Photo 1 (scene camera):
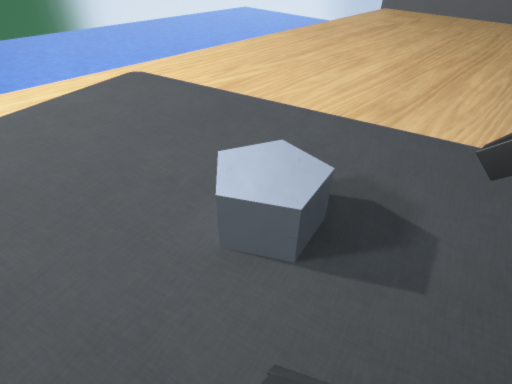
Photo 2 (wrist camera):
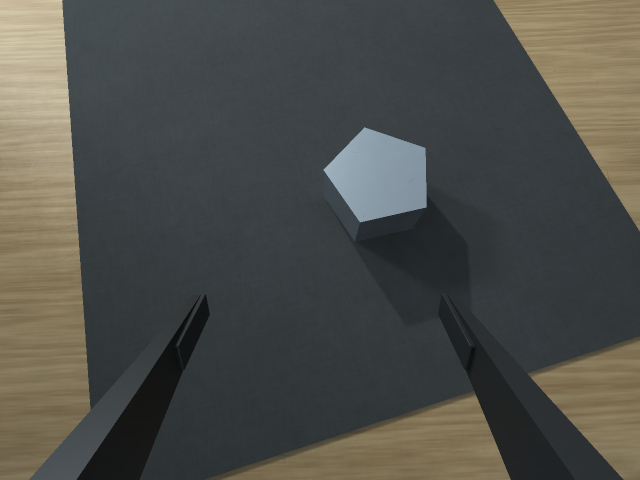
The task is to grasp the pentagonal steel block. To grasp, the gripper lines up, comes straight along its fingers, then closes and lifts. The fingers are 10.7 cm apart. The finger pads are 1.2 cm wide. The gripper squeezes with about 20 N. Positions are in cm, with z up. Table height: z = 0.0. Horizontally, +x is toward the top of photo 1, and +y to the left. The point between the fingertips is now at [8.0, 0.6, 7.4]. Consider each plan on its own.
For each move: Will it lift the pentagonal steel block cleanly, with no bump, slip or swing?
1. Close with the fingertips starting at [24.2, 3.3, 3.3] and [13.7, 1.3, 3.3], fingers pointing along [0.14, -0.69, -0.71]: No
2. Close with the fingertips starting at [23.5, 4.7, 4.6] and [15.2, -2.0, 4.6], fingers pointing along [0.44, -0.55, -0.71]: No
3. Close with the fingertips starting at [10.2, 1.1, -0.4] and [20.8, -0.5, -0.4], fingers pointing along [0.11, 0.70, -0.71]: No
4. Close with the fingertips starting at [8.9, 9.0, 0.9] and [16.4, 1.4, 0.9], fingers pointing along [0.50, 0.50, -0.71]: No
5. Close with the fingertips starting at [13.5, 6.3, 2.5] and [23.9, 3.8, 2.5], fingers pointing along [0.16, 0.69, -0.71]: Yes
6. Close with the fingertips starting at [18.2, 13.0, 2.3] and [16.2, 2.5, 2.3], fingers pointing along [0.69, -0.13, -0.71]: No
